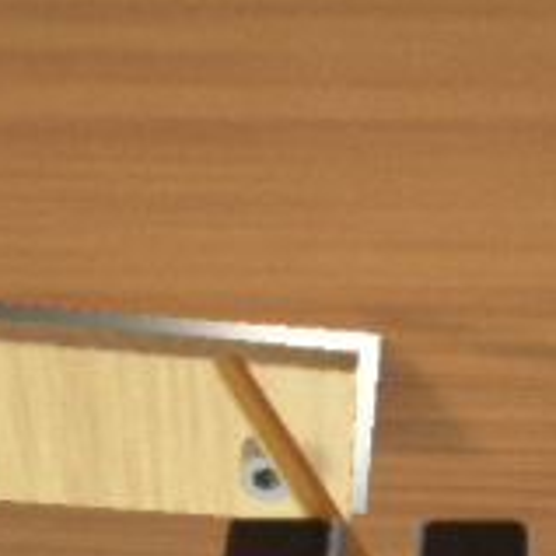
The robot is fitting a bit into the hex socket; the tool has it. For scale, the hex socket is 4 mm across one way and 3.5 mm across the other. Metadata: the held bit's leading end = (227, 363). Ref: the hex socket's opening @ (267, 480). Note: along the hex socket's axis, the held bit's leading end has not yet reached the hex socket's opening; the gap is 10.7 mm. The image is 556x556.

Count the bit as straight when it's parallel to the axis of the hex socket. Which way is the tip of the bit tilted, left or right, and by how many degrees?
Left, 27 degrees

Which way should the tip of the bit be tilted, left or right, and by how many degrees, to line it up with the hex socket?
Right, 27 degrees

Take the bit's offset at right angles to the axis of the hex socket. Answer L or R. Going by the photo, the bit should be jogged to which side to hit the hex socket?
R

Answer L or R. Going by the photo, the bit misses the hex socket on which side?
L

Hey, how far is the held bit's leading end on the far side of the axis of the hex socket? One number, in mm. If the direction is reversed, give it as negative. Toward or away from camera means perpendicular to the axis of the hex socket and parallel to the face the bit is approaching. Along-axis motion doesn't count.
-26

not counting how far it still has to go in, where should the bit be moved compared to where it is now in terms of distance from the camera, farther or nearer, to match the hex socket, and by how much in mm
farther, 26 mm

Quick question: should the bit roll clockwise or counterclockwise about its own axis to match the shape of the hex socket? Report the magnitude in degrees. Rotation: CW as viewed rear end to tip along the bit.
Hard to tell from this view: somewhere between 41° clockwise and 1° counterclockwise. I'd look again from closer, or from another side.

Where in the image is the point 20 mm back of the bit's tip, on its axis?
(302, 483)

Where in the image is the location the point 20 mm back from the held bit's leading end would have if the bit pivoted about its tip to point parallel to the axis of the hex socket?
(205, 493)

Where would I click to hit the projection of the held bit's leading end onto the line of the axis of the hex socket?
(260, 539)

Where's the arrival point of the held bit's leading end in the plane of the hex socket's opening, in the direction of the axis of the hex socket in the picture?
(237, 304)

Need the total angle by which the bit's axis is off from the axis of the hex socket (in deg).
27°

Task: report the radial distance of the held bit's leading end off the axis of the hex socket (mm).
27 mm
